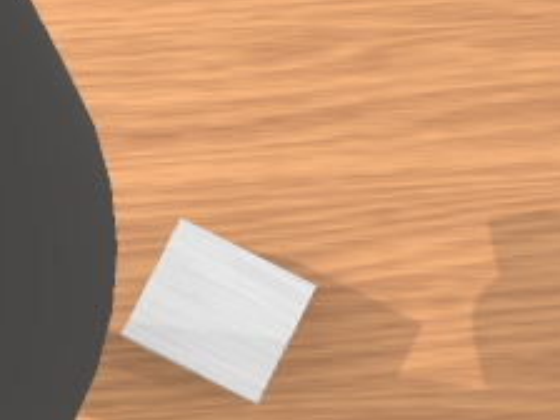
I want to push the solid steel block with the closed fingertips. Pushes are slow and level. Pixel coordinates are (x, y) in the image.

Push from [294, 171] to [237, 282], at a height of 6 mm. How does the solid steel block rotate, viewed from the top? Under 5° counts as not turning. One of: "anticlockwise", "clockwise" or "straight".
straight

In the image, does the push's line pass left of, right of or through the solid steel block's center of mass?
Through it

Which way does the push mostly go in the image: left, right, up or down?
down
